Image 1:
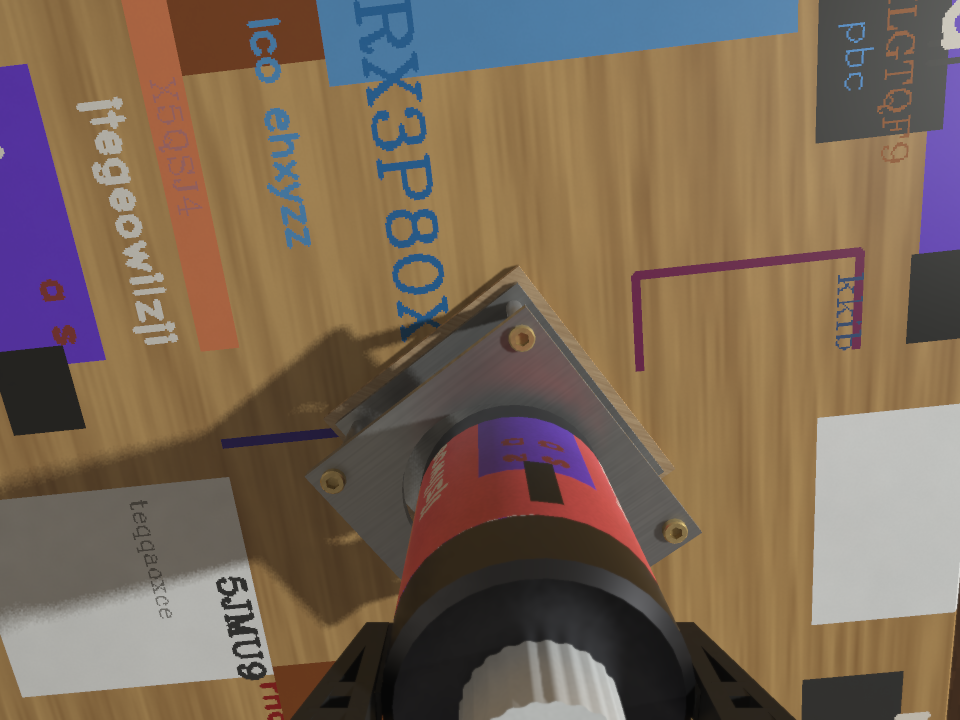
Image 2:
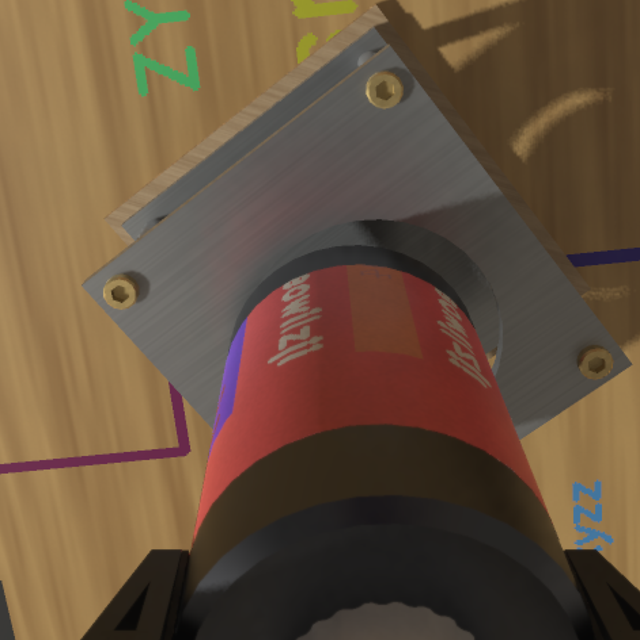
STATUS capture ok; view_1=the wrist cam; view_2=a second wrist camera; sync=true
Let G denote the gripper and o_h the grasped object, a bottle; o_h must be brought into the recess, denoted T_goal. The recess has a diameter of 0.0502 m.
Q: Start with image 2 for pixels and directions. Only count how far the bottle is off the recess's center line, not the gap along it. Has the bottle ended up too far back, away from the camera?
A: Yes
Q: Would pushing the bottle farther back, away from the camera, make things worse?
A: Yes
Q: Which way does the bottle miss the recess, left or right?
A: left
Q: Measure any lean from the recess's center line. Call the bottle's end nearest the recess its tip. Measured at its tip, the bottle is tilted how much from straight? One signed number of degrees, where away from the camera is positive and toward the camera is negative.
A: -2.0°
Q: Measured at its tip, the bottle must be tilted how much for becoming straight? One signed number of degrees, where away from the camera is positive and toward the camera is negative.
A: +2.0°
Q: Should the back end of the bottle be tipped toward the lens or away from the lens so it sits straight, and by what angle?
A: Toward the lens, 2.0°
